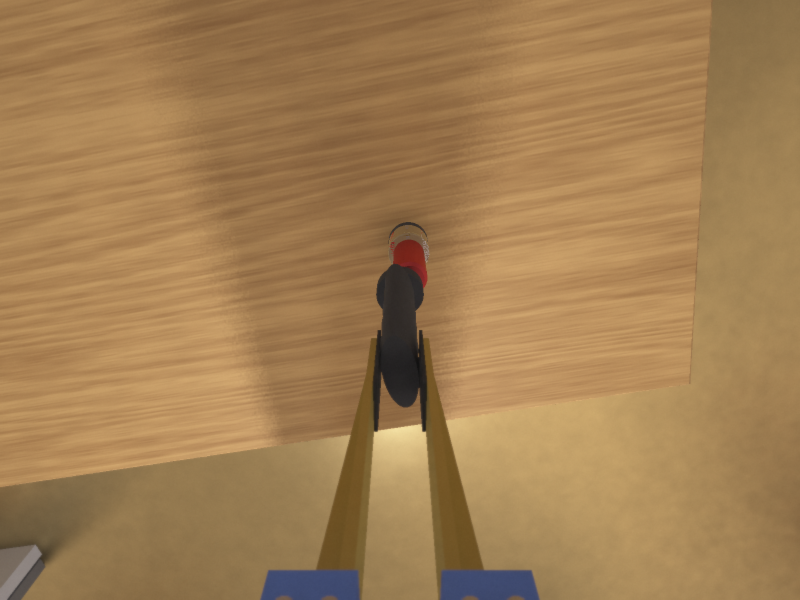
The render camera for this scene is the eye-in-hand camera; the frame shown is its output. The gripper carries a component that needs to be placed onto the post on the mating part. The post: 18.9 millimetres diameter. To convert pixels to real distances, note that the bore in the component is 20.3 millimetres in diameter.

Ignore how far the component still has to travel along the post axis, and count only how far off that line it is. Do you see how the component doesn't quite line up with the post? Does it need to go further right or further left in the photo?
It needs to go further right.

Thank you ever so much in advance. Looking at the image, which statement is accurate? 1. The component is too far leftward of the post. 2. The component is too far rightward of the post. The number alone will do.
1

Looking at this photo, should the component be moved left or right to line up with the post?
It should be moved right.
